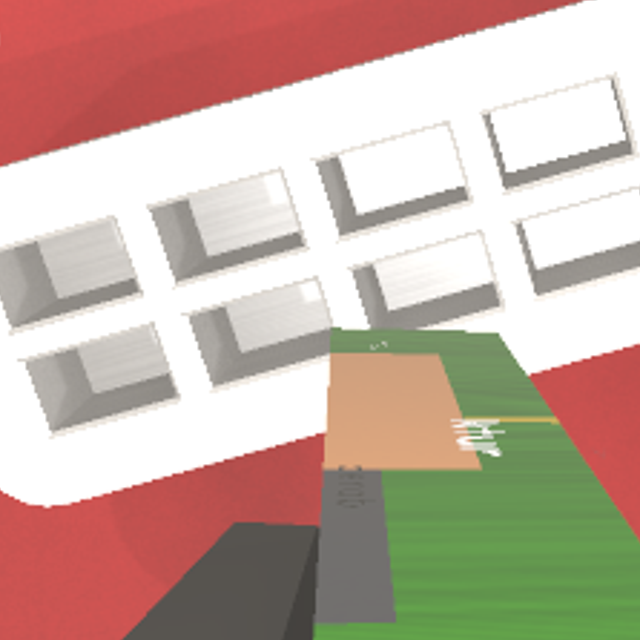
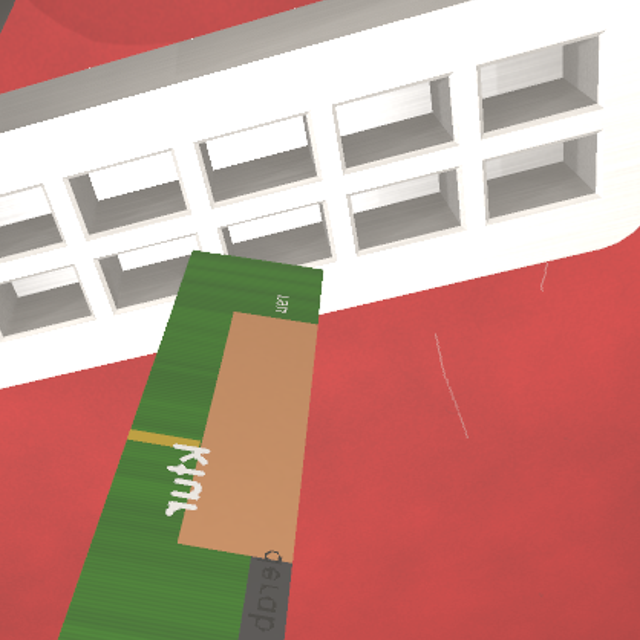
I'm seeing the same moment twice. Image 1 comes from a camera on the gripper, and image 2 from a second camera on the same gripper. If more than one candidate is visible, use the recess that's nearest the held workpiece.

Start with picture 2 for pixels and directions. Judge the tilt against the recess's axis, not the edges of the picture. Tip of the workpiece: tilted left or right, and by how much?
Right by 10°

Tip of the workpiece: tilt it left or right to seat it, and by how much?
Left by 10°

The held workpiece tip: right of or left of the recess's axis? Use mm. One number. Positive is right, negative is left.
-3.2

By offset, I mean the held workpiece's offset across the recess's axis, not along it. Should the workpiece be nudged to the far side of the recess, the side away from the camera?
No

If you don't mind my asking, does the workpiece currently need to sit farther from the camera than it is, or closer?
closer

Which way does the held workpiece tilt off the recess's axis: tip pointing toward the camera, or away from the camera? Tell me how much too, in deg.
Toward, 3 deg

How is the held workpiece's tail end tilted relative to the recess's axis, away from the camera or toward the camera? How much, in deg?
Away, 3 deg

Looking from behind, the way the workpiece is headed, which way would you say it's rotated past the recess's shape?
Clockwise.

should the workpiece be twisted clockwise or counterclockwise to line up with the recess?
counterclockwise

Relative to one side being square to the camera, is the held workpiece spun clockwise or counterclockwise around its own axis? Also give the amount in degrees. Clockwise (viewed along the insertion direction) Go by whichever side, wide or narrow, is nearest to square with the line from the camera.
Counterclockwise, 4 deg
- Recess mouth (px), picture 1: (425, 289)
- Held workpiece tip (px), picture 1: (413, 372)
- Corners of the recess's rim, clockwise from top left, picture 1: (349, 271), (479, 235), (500, 307), (372, 343)
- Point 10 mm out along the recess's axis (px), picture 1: (418, 308)
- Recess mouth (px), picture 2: (259, 161)
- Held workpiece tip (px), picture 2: (254, 288)
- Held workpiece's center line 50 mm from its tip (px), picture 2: (185, 598)
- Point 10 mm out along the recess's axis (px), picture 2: (262, 182)
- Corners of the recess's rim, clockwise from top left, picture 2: (198, 145), (306, 116), (317, 177), (214, 204)
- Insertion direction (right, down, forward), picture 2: [-0.01, -0.61, 0.79]
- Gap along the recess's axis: 43.1 mm
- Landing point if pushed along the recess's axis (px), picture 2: (241, 172)
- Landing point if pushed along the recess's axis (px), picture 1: (446, 275)

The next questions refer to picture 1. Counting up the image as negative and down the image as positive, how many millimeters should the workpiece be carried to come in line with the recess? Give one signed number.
+1.9 mm
